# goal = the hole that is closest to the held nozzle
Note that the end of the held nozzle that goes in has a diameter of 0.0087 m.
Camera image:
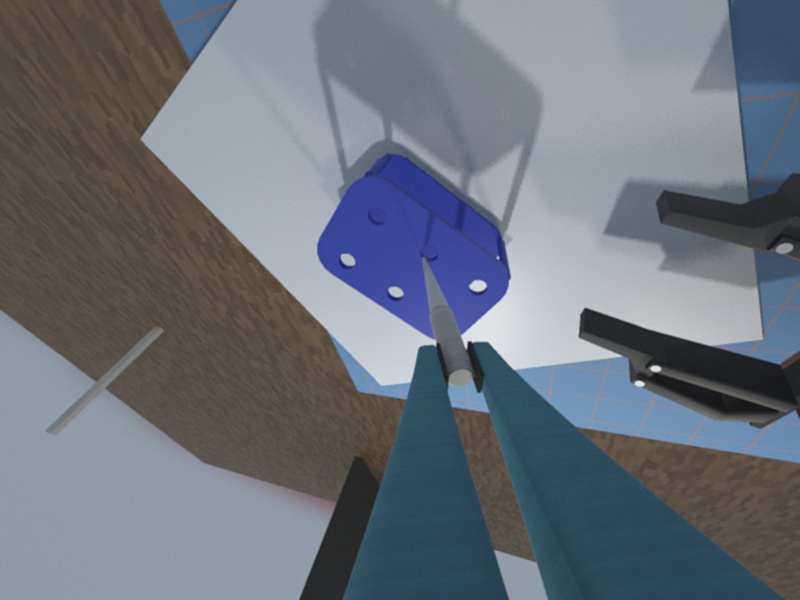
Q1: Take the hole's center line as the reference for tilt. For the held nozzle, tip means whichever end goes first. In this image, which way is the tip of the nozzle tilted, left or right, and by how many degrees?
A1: Left, 14 degrees
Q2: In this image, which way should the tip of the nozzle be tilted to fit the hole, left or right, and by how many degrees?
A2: Right, 14 degrees
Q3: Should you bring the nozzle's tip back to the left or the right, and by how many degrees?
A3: The right, 14°
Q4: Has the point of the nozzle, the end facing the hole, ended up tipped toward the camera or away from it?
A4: Away from it
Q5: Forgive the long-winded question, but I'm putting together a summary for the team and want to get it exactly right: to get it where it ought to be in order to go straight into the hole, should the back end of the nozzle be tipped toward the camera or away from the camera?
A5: Away
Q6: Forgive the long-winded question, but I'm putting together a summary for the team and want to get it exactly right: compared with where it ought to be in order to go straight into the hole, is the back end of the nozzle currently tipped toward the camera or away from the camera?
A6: Toward
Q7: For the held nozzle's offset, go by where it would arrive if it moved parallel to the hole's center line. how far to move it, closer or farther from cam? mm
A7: closer, 3 mm
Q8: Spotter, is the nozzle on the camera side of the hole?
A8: No
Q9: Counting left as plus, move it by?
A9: -2 mm
